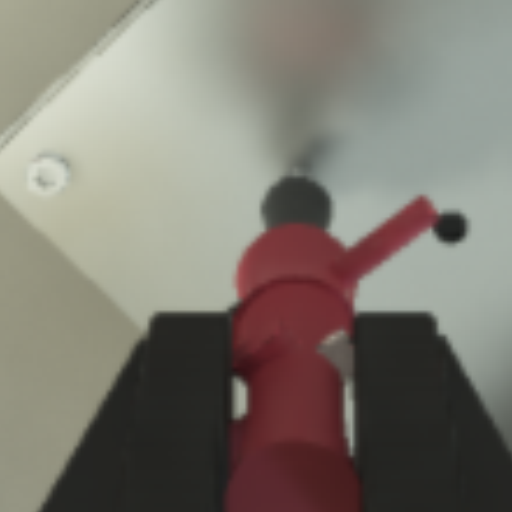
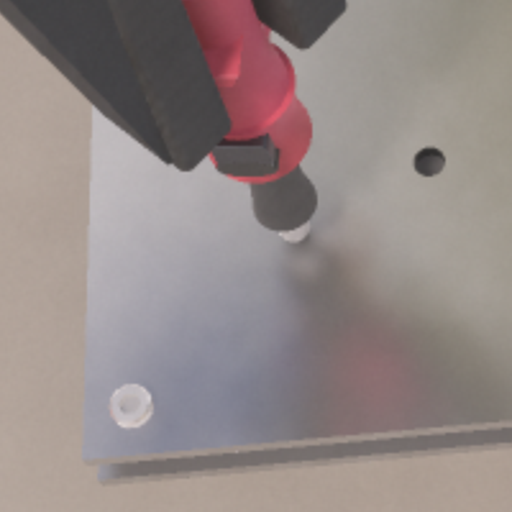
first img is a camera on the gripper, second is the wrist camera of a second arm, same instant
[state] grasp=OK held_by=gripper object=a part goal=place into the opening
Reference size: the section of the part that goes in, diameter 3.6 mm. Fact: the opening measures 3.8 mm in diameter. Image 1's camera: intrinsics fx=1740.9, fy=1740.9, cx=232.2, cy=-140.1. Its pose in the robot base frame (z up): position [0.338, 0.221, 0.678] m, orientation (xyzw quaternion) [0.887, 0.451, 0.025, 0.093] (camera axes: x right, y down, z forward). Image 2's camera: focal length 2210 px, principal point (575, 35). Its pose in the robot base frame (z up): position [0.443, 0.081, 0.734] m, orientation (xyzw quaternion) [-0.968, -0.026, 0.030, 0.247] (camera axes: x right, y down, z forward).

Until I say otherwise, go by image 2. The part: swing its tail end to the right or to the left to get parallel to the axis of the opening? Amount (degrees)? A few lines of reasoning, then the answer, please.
Tip at (295, 227)
50 mm back along its center line: (212, 16)
If it were straight, that would be at (212, 16)
The difference has a component of 0.0 px to the left
At about 10.62 px/mm, that's 0.0 / 10.62 = 0.0 mm
Its tail end leans asin(0.0 / 50) = 0° that way
Answer: 0°

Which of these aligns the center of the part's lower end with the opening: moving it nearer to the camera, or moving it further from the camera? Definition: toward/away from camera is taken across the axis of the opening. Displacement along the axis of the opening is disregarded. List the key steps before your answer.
Image 2: tip at (295, 227), opening at (429, 161)
Image 1: tip at (297, 184), opening at (451, 227)
Let g be the gap along the axis, d the offset away from image 2's camera, and s the offset to the right in image 2
s ≈ -17.1 mm
In image 2 it looks -3.7 mm out along the axis: 0.44 g + 0.89 d + 0.07 s = -3.7
In image 1 it looks -7.5 mm out along the axis: 0.39 g - 0.66 d + 0.64 s = -7.5
Solving: g = 2.2 mm, d = -3.9 mm
Answer: further
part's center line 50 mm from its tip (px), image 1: (295, 420)
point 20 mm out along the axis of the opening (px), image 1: (468, 309)
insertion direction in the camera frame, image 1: [0.04, -0.19, 0.98]
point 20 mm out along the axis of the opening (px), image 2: (410, 83)
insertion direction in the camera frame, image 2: [0.05, 0.48, 0.88]
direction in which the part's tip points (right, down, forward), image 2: [0.05, 0.48, 0.88]
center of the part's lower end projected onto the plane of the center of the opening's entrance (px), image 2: (298, 235)
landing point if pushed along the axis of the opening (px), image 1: (297, 176)
